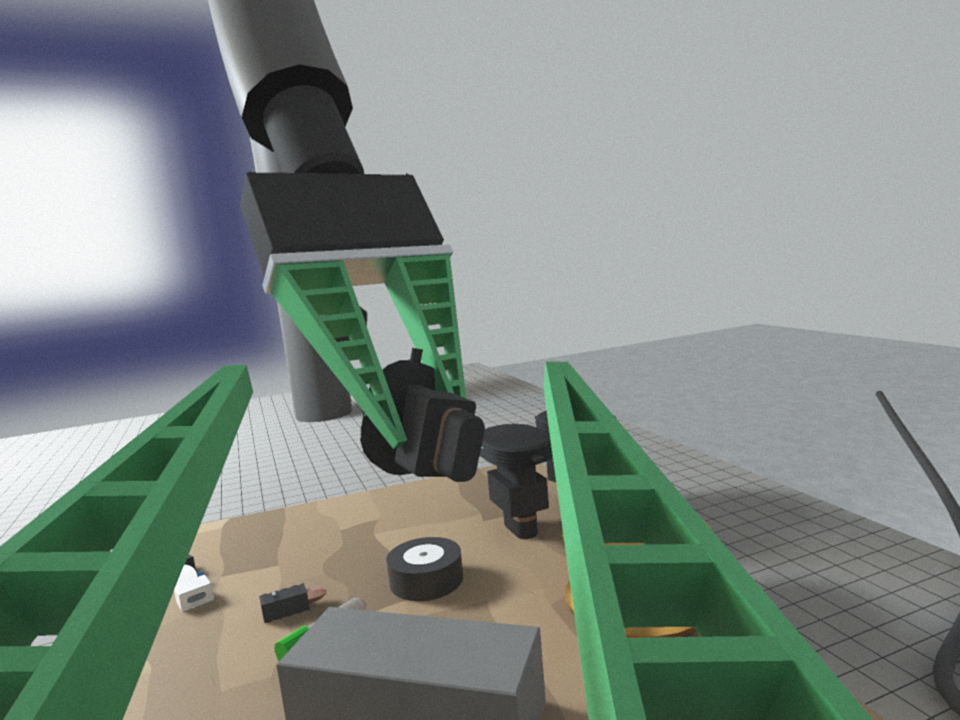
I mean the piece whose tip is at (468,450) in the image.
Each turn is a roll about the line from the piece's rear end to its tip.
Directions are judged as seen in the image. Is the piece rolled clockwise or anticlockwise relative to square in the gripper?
Clockwise
